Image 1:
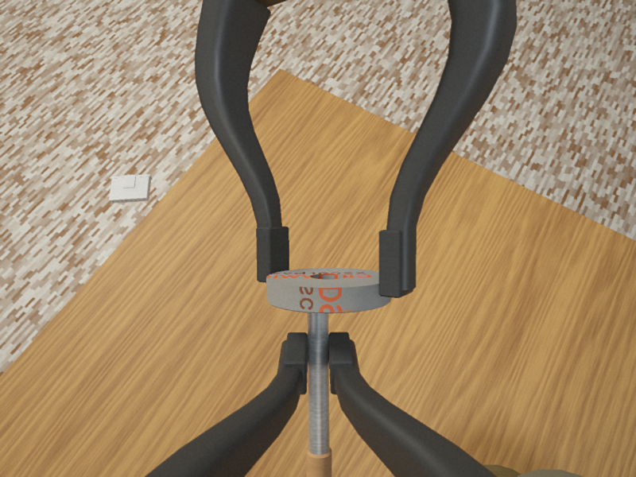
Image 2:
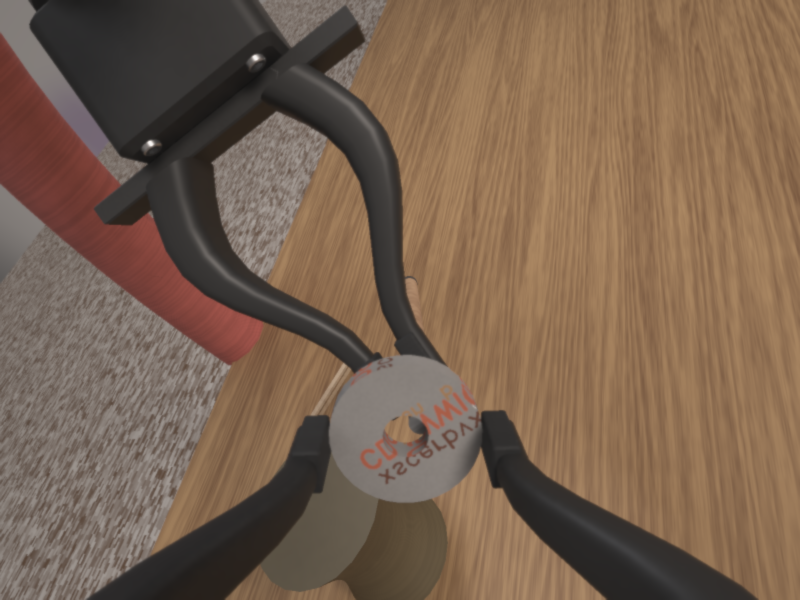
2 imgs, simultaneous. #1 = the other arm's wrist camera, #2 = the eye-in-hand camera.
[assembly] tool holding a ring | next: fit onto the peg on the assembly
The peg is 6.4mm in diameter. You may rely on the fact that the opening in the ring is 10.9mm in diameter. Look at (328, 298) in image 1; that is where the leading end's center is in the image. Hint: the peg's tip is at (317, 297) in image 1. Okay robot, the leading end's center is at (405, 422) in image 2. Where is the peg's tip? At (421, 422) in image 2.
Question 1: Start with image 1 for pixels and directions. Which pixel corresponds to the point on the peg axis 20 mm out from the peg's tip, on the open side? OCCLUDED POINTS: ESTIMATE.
(317, 230)

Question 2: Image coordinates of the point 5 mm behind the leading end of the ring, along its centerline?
(328, 281)

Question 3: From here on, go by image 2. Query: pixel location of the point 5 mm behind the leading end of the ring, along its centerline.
(405, 433)

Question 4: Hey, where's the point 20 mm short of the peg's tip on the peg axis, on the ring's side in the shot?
(425, 468)

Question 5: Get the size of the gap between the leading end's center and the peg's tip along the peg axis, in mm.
0

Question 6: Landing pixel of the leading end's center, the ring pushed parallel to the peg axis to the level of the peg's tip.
(405, 422)

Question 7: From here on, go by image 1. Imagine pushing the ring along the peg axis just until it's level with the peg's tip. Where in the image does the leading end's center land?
(328, 299)

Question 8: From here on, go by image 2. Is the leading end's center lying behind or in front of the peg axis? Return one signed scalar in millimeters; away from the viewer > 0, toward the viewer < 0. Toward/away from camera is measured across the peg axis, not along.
0
